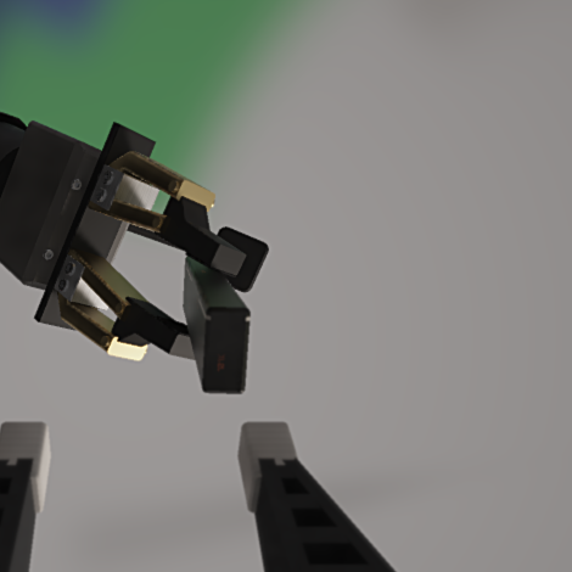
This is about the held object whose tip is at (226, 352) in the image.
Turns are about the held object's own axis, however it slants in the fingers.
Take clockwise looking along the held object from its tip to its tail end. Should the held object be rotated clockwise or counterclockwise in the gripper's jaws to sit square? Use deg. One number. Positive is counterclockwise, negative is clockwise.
-22
